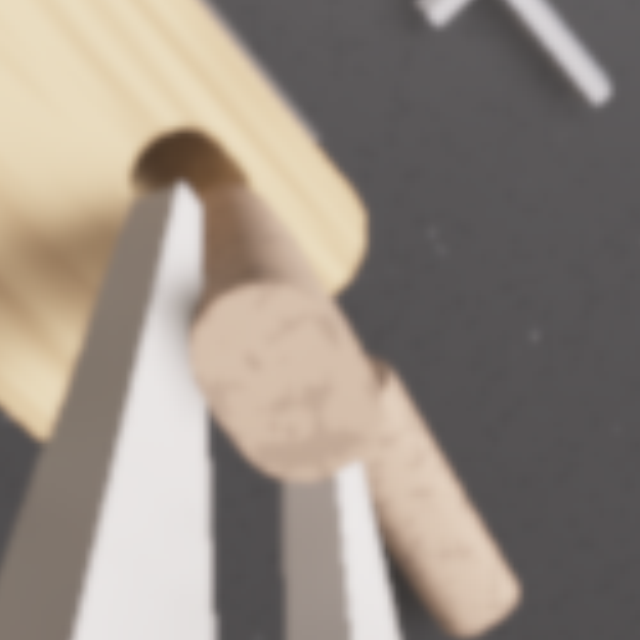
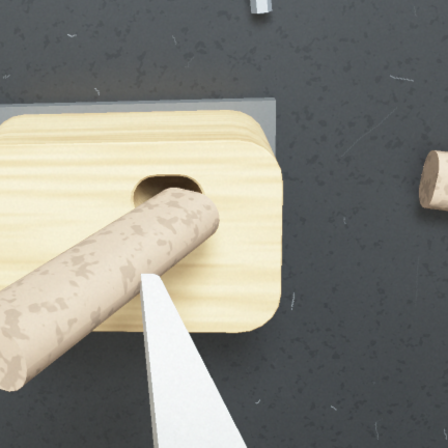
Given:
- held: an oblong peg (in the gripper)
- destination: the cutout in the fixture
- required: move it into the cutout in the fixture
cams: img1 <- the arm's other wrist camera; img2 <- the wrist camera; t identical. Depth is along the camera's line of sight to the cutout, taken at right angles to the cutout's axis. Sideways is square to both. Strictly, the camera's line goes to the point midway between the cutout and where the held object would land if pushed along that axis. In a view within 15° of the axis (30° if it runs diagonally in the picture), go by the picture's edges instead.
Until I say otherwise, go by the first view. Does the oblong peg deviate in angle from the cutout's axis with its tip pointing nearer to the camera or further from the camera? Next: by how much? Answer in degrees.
Further, 28.3°
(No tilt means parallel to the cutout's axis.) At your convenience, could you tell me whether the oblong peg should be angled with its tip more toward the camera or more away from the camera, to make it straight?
Toward
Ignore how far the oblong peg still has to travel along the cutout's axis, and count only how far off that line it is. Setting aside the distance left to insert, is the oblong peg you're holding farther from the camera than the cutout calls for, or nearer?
Farther
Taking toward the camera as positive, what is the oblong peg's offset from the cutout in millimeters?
-5 mm
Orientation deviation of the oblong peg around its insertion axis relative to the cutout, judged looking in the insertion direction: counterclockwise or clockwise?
clockwise
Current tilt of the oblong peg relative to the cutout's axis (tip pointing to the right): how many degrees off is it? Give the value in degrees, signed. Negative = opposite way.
3.0
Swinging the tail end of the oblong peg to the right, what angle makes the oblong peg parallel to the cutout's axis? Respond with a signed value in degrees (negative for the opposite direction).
3.0
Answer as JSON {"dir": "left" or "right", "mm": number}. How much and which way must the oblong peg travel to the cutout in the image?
{"dir": "left", "mm": 1}
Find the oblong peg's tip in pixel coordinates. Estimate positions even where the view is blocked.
(244, 249)
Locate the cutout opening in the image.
(189, 188)
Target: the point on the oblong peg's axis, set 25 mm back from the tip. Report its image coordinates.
(255, 285)
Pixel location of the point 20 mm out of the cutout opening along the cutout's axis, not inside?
(247, 267)
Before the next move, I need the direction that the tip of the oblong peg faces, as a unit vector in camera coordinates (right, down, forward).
[-0.09, 0.02, 1.00]
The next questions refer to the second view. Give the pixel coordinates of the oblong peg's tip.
(187, 213)
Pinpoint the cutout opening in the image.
(167, 200)
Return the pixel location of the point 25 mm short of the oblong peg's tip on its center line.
(131, 251)
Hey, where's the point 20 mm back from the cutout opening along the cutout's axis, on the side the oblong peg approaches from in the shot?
(166, 230)
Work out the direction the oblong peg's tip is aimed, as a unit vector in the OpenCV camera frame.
[0.56, -0.25, 0.79]
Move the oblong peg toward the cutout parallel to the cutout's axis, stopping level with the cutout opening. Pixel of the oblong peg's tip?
(186, 197)
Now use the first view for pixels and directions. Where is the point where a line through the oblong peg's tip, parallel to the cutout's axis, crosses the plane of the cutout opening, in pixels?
(214, 208)
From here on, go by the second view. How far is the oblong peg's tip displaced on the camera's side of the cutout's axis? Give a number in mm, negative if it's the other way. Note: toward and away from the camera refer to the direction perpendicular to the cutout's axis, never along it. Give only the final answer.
1
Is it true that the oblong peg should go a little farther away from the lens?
Yes
